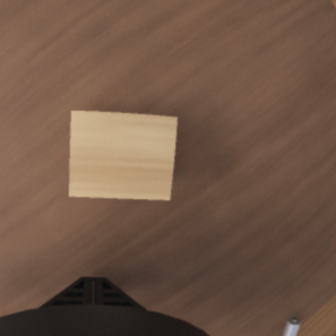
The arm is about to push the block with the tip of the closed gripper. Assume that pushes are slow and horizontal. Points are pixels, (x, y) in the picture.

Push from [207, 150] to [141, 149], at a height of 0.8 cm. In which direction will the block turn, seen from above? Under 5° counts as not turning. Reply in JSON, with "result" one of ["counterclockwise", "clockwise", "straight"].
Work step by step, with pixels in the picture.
In the picture, it goes mostly left.
The center of mass is at [119, 151].
The push's line passes through the center of mass.
Pushing left, through the center of mass, slides it with almost no turn.
Answer: {"result": "straight"}
